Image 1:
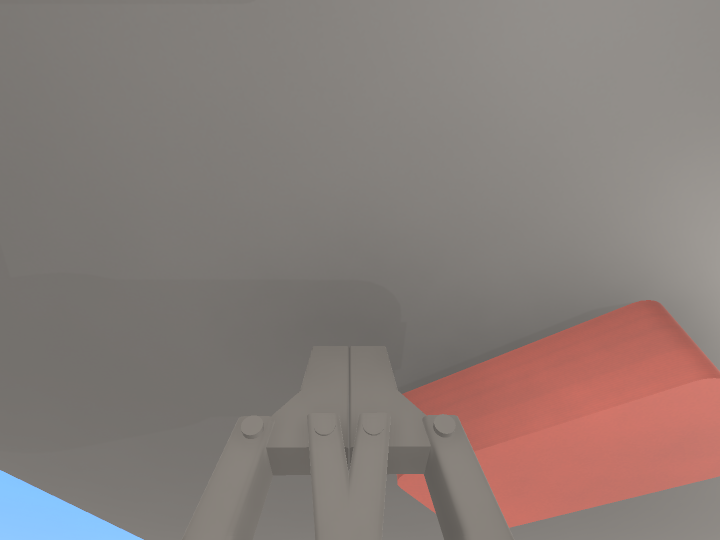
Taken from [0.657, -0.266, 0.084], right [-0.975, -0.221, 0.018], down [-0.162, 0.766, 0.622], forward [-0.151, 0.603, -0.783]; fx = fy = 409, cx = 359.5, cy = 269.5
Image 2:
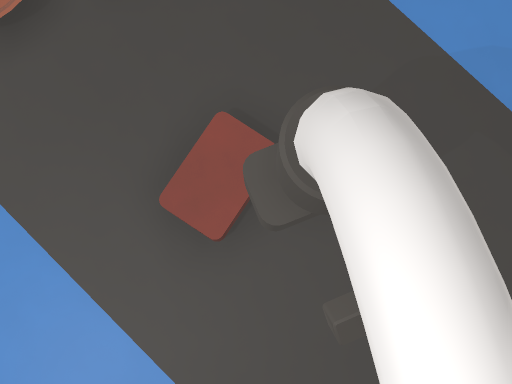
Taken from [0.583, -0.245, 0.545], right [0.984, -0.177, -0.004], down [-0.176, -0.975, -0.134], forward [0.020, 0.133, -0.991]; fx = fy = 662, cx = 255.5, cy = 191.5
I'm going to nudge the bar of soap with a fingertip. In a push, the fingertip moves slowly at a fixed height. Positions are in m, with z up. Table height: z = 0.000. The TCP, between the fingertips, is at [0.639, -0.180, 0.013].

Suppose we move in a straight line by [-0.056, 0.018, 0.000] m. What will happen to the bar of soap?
It slides along with almost no turn.

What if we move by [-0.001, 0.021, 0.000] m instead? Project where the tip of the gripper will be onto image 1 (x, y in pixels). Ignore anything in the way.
[337, 404]

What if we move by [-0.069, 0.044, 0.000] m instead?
[511, 462]

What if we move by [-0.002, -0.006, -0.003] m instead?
[359, 340]

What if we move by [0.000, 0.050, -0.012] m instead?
[321, 419]
